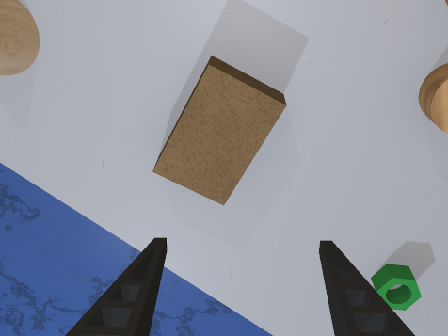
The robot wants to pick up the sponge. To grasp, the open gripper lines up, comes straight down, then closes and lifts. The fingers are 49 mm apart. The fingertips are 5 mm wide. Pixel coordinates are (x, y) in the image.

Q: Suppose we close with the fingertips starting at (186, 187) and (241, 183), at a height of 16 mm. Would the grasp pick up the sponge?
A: No.
